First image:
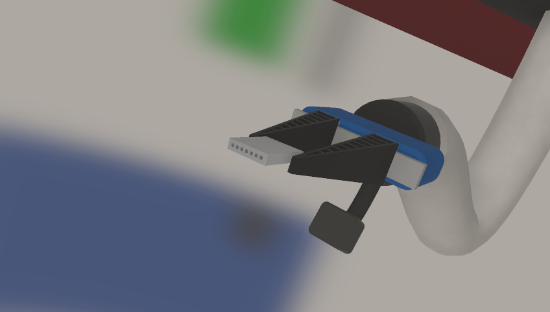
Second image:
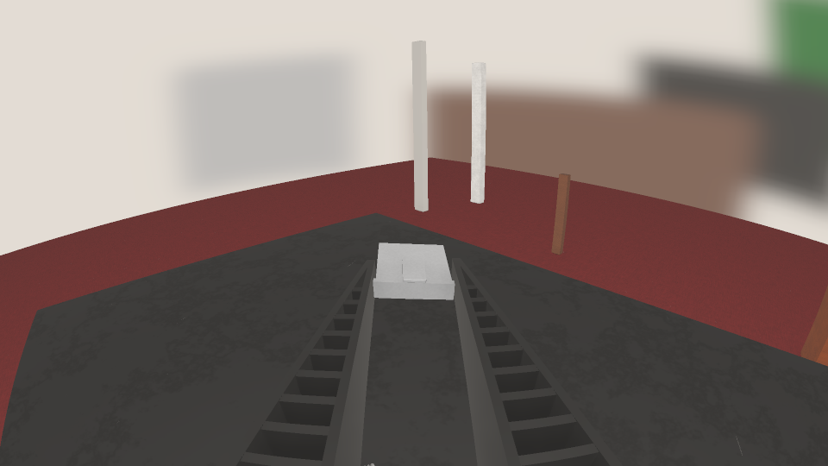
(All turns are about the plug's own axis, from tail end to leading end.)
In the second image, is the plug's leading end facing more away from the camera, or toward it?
away
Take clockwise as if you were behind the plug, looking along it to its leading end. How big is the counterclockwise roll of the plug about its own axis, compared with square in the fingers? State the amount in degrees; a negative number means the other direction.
-4
